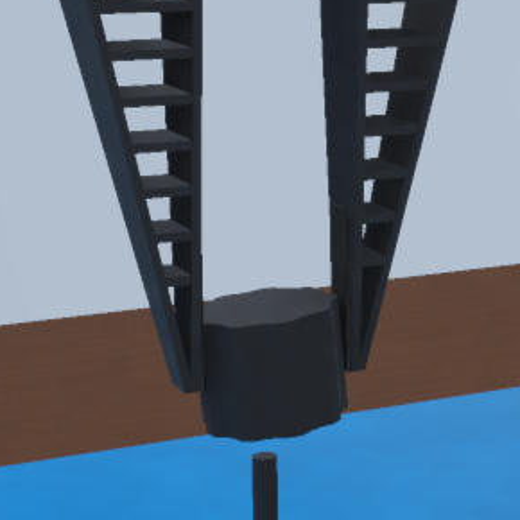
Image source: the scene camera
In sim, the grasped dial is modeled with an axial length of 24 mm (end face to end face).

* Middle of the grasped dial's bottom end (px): (275, 417)
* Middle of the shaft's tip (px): (264, 455)
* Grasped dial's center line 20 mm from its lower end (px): (266, 324)
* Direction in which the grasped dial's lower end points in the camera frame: [0.07, 0.98, 0.16]
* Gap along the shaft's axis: 12.3 mm
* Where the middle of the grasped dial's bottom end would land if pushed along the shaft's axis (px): (276, 475)
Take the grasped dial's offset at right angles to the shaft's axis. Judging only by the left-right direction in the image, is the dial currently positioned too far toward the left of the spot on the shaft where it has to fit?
No
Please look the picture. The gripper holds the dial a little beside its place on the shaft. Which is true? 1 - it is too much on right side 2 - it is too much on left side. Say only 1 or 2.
1
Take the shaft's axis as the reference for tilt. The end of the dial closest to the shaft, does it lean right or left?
It leans right.
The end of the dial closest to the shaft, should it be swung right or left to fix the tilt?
It should be swung left.
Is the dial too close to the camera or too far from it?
Too close
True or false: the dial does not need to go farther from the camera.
False
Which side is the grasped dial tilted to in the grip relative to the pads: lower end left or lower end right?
Right
